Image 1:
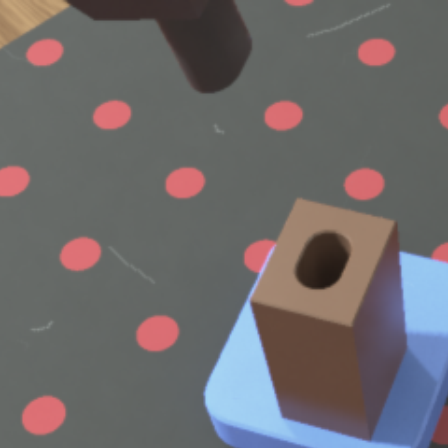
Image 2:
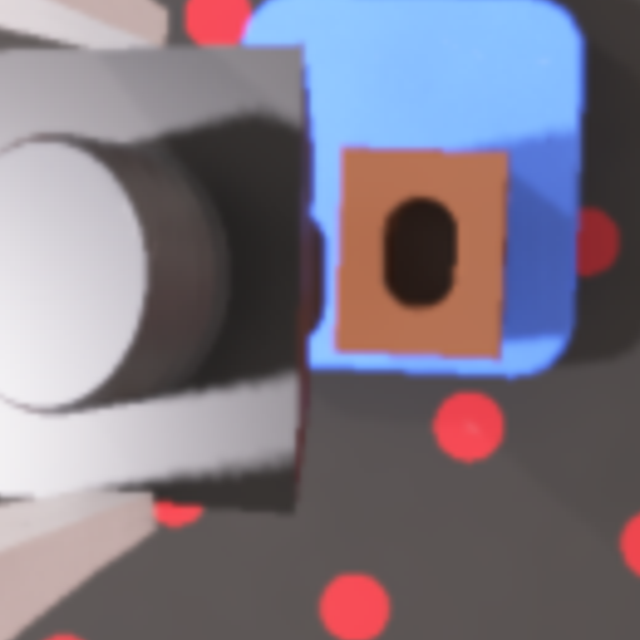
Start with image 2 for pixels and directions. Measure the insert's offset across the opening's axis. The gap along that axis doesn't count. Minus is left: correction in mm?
11.4 mm

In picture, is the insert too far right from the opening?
No

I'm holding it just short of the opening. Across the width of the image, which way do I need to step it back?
To the right.

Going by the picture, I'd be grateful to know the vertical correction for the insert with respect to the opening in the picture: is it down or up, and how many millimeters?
Up, 2.6 mm

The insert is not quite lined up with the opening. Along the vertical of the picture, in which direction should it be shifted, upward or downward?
Upward

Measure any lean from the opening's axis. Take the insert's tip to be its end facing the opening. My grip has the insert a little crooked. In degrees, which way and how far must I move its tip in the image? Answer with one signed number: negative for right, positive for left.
13°

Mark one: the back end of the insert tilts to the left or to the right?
left
